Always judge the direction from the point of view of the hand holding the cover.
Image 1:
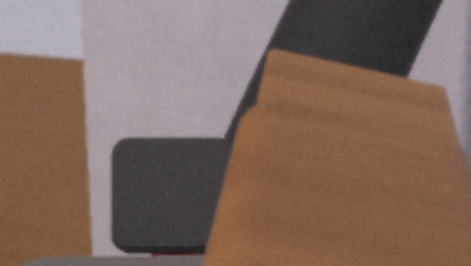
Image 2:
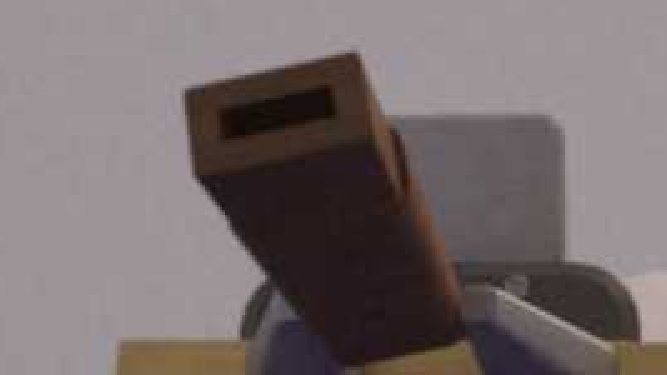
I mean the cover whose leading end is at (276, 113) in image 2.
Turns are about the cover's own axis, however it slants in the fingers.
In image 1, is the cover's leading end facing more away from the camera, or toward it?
Away
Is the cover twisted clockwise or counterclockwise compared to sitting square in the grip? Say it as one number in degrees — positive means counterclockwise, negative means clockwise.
-13
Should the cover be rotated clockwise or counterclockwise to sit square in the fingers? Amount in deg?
Counterclockwise, 13°
